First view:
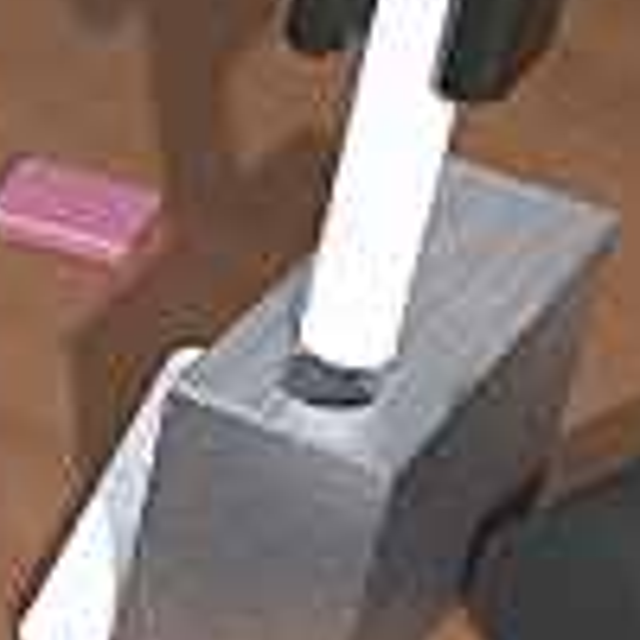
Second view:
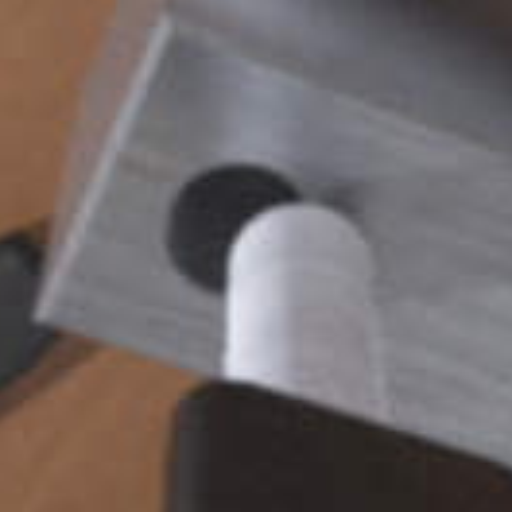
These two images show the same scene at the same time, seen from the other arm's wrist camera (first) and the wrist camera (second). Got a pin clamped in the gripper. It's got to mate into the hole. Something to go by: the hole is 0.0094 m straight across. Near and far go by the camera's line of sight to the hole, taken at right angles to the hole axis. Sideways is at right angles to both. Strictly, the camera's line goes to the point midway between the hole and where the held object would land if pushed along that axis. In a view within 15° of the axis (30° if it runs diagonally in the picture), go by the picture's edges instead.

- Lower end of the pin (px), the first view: [344, 347]
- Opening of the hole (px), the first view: [326, 381]
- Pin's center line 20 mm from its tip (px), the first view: [386, 176]
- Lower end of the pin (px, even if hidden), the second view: [300, 262]
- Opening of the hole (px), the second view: [240, 232]
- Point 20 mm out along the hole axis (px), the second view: [237, 393]
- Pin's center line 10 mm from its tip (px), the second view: [303, 339]
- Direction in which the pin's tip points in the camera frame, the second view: [-0.05, -0.28, 0.96]
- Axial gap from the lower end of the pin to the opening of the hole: 1.8 mm
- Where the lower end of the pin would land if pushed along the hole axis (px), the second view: [300, 249]
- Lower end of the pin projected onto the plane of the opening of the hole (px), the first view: [341, 362]
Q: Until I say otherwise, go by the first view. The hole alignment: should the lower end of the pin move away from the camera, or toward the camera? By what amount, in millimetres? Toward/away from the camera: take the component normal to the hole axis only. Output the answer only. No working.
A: 4.0 mm toward
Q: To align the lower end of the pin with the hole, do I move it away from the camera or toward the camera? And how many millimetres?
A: 4.0 mm toward
